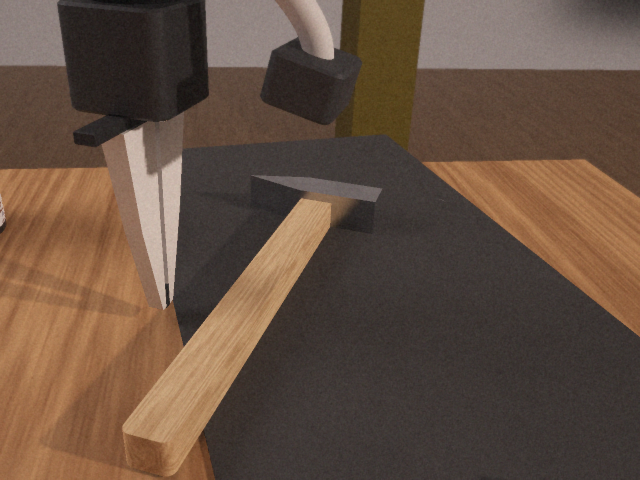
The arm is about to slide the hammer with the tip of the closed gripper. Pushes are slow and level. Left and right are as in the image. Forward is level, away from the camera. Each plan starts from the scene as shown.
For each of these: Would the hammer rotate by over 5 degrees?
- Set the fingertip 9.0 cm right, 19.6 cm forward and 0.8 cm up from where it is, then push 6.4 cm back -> No.
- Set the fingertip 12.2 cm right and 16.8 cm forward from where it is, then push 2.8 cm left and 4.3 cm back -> No.
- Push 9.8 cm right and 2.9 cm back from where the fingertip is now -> Yes.
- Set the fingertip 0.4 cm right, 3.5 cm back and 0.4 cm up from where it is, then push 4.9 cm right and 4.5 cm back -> Yes.
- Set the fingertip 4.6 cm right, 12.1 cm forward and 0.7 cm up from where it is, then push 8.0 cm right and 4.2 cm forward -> Yes.
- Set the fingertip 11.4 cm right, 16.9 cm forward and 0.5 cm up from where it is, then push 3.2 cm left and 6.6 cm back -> No.
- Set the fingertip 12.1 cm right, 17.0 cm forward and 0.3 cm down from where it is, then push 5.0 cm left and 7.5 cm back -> No.
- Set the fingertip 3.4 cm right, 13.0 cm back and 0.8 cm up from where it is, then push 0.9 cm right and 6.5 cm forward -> No.
